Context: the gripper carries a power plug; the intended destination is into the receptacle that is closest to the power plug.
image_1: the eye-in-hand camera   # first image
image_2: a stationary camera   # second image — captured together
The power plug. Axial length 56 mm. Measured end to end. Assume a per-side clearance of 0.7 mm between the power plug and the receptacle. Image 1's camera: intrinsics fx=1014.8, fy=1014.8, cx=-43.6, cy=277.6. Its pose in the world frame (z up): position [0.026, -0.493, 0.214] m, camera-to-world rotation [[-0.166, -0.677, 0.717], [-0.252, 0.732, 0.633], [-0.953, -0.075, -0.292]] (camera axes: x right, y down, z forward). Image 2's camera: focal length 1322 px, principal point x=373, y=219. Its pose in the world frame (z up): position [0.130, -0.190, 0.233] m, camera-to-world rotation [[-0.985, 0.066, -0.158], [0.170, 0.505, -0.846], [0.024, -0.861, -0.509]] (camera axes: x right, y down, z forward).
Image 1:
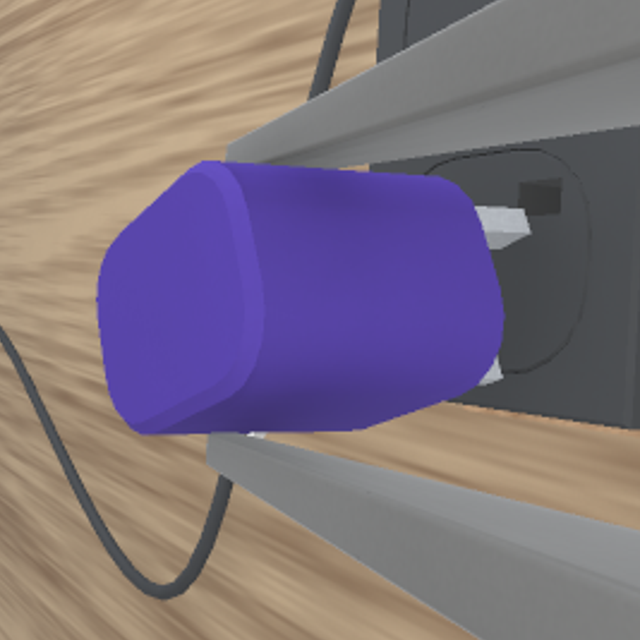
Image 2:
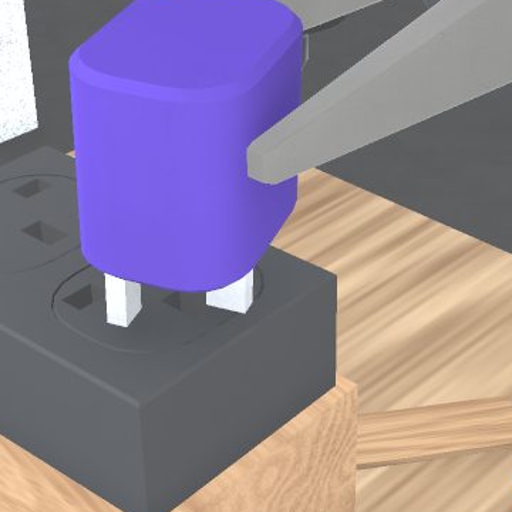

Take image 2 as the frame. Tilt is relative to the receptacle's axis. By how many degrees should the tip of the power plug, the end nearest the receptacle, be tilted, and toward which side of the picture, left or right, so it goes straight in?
2° to the right
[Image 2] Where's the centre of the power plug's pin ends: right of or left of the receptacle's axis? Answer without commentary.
Right
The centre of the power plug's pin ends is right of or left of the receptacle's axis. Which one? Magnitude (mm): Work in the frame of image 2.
6.5 mm right
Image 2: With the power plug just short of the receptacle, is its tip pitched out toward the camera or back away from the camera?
Back away from the camera
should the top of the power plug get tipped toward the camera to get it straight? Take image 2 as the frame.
no
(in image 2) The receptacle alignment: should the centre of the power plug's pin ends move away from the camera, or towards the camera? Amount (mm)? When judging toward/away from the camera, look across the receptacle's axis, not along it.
5.0 mm away
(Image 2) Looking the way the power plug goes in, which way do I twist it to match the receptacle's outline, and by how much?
Clockwise, 21°
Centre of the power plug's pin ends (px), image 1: x=476, y=311
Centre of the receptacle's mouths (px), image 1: x=478, y=261
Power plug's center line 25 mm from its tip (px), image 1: x=344, y=308
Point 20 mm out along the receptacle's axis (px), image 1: x=374, y=251
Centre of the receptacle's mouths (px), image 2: x=159, y=289
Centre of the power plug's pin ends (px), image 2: x=193, y=296
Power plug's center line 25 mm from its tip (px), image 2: x=192, y=187
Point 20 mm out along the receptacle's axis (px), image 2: x=153, y=202
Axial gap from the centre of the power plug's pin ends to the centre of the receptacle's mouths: 1.0 mm
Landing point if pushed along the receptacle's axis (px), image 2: x=194, y=301
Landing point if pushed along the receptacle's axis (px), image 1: x=481, y=312
